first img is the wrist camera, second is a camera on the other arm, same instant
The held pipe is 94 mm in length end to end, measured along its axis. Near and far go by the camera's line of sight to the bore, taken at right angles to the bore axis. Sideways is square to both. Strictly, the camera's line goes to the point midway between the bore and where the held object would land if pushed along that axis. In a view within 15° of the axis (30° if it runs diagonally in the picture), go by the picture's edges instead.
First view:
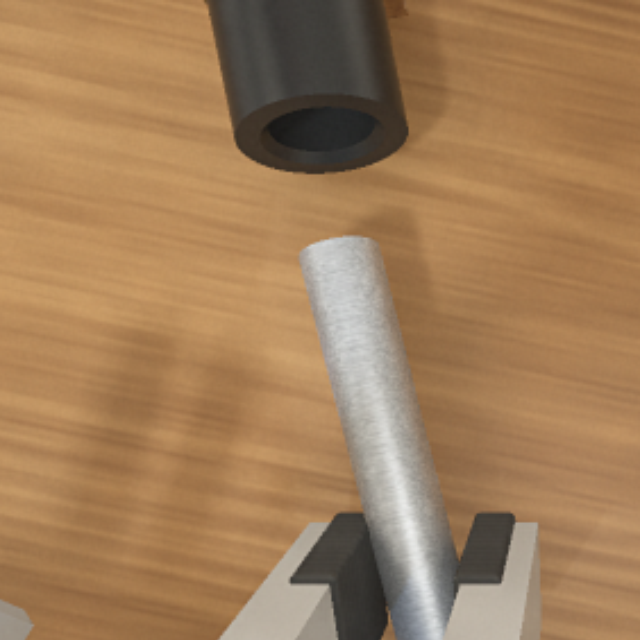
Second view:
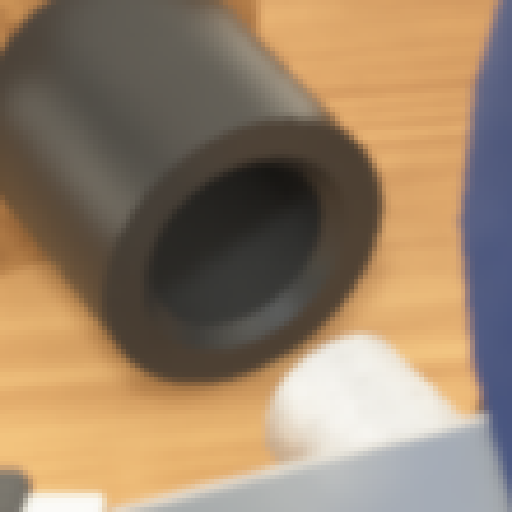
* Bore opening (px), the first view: [324, 137]
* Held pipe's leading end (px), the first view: [339, 252]
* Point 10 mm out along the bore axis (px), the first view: [334, 190]
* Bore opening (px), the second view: [246, 255]
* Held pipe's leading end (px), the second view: [332, 403]
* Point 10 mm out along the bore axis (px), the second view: [296, 312]
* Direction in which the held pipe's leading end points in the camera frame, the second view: [-0.56, -0.60, 0.57]
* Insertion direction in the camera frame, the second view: [-0.52, -0.62, 0.59]
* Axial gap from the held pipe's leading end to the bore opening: 20.5 mm
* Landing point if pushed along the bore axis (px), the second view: [229, 282]
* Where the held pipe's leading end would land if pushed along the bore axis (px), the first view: [318, 145]
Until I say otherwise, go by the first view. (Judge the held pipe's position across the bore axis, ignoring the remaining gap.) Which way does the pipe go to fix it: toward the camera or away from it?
Toward the camera, 3.0 mm.
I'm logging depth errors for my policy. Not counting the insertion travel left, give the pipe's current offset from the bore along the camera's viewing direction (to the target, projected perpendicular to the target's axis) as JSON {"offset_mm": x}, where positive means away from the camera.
{"offset_mm": 3.0}
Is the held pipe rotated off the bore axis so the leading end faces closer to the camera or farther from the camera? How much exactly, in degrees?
1 deg farther
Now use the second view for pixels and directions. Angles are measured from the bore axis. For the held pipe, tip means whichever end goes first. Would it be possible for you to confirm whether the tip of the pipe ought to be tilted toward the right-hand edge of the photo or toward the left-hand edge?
It ought to be tilted toward the right-hand edge.
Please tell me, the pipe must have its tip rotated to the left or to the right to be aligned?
To the right.
